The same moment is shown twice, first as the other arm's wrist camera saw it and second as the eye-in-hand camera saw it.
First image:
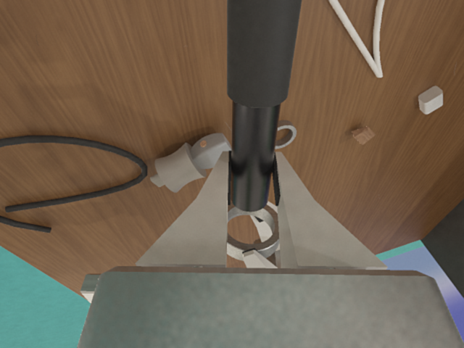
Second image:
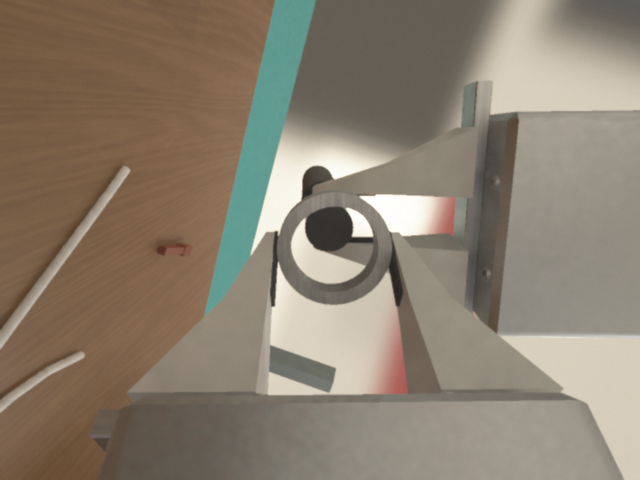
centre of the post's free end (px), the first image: [249, 197]
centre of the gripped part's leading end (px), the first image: [249, 222]
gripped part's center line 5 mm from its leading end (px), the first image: [248, 228]
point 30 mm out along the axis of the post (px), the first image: [246, 234]
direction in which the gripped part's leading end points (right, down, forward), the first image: [0.06, -0.75, -0.66]
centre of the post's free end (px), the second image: [329, 228]
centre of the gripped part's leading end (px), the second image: [332, 244]
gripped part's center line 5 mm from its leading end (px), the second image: [333, 247]
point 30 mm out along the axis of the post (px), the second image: [334, 249]
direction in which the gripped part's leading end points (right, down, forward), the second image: [-0.05, -0.20, 0.98]
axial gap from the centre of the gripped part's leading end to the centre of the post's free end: 20 mm
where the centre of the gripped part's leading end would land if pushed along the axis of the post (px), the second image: [329, 230]
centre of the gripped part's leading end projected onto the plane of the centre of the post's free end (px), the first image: [251, 197]
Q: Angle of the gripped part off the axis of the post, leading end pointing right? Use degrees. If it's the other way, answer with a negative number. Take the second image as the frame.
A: -1
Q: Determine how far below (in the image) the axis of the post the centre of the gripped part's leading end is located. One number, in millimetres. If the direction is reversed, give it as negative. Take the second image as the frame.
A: 1
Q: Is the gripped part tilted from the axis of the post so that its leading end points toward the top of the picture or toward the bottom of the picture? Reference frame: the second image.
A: down
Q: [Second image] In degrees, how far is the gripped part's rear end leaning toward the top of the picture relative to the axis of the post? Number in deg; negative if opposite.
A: 3
